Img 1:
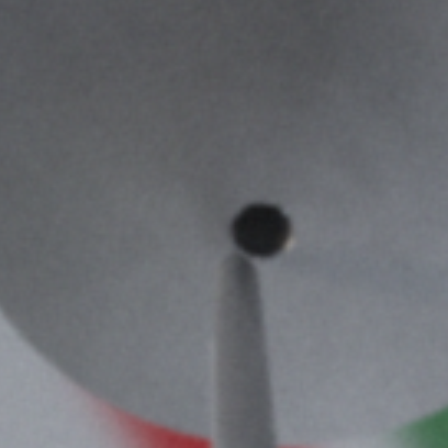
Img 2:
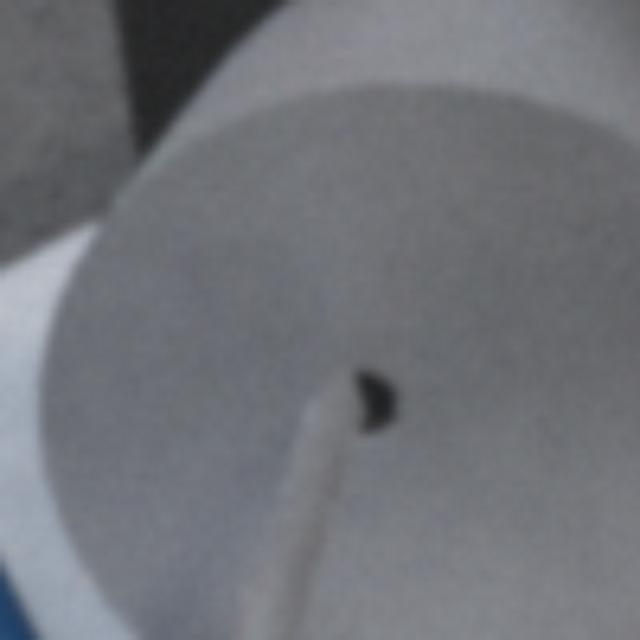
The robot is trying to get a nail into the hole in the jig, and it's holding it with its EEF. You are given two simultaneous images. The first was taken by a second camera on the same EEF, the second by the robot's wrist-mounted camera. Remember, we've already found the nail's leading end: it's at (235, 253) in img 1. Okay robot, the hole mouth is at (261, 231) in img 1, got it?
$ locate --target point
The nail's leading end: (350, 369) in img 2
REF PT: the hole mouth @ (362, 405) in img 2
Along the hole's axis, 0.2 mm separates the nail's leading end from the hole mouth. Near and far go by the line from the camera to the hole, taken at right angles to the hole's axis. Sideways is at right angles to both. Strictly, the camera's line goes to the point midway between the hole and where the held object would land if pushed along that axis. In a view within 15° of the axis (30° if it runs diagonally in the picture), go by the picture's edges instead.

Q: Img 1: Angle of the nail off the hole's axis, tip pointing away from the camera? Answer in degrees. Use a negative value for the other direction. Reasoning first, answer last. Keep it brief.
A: Tip at (235, 253)
30 mm back along its center line: (240, 360)
If it were straight, that would be at (240, 360)
The difference has a component of 0.0 px further from the camera
At about 8.73 px/mm, that's 0.0 / 8.73 = 0.0 mm
Its tail end leans asin(0.0 / 30) = 0° that way
=> 0
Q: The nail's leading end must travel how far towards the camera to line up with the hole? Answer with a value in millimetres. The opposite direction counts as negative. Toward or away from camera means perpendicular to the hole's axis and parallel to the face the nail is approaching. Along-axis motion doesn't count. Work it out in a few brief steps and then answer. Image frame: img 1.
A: Img 1: tip at (235, 253), hole at (261, 231)
Img 2: tip at (350, 369), hole at (362, 405)
Let g be the gap along the axis, d the offset away from img 1's camera, and s the offset to the right in img 1
s ≈ -3.7 mm
In img 1 it looks 2.4 mm out along the axis: 0.34 g + 0.94 d + 0.05 s = 2.4
In img 2 it looks -3.2 mm out along the axis: 0.52 g - 0.08 d + 0.85 s = -3.2
Solving: g = 0.3 mm, d = 2.6 mm
=> +2.6
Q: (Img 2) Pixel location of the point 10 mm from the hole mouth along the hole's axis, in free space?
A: (347, 455)
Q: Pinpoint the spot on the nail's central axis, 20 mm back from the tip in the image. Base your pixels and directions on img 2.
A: (316, 472)
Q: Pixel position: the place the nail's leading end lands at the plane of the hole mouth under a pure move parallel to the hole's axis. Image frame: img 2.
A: (350, 368)
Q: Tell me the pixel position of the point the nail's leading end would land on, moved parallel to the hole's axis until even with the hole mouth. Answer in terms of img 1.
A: (235, 253)
